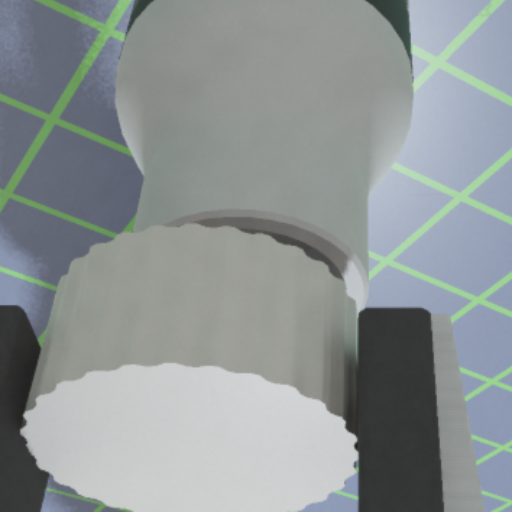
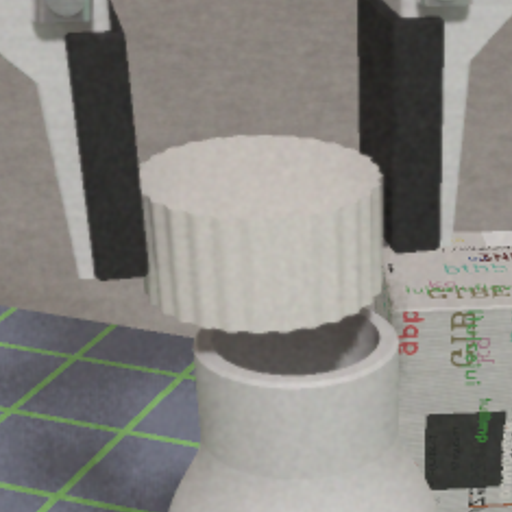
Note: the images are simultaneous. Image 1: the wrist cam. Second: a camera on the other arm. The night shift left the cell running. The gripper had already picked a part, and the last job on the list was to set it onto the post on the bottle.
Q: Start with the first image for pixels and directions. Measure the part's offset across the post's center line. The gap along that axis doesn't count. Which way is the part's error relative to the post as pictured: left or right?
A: Left
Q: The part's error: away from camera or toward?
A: Toward the camera.
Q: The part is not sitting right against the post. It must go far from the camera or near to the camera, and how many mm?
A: Far from the camera, by 3.9 mm.
